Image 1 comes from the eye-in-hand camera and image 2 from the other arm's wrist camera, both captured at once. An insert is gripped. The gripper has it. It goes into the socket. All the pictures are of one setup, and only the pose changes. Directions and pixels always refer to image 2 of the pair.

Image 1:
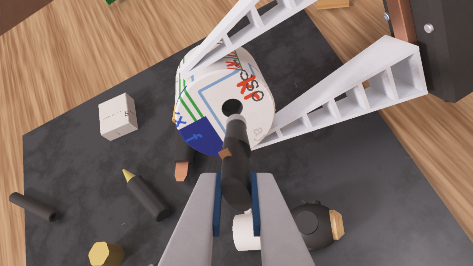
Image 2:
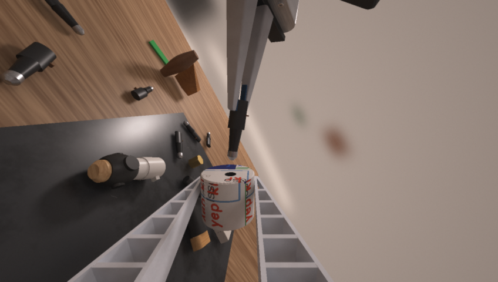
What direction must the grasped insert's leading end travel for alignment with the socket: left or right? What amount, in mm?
1.3 mm left
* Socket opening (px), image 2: (230, 174)

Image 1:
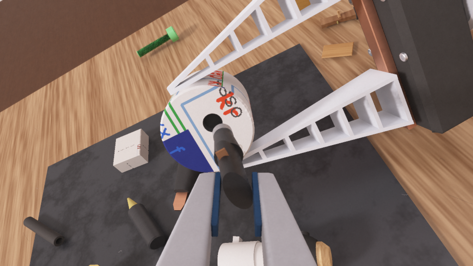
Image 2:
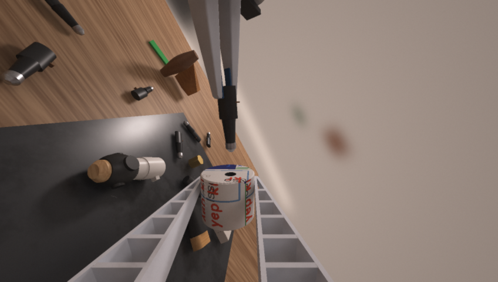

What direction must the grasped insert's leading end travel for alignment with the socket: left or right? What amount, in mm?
1.0 mm left
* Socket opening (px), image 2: (230, 174)
